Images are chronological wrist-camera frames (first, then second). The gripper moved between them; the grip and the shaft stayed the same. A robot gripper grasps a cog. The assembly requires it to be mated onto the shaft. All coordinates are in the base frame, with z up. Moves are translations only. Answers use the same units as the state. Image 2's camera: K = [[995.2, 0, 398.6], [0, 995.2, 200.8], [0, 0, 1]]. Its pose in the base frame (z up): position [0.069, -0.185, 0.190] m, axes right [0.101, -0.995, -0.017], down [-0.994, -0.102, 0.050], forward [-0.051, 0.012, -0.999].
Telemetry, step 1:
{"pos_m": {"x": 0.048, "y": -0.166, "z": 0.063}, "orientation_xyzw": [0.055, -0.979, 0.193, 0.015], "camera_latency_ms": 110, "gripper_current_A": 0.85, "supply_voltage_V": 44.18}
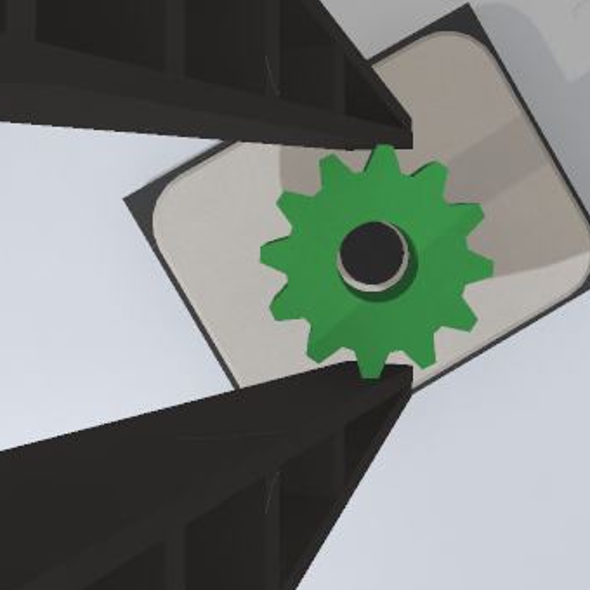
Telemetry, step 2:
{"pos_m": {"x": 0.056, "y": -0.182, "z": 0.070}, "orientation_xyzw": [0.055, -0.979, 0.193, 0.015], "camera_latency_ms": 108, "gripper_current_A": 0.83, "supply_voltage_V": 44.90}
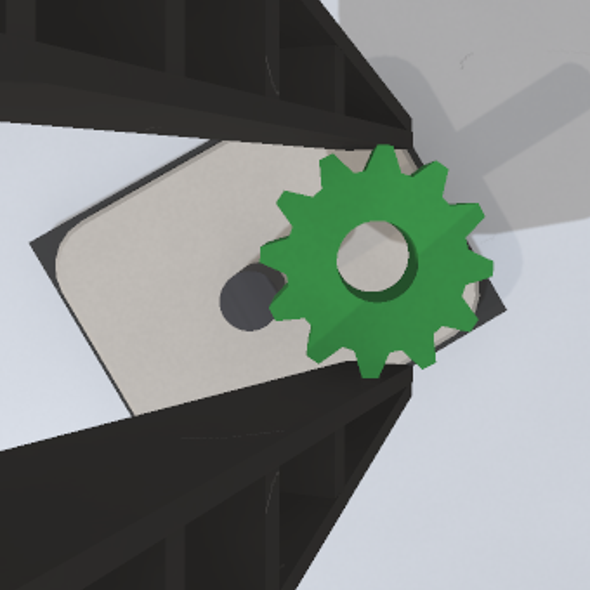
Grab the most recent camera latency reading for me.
108 ms
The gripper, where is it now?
{"x": 0.056, "y": -0.182, "z": 0.070}
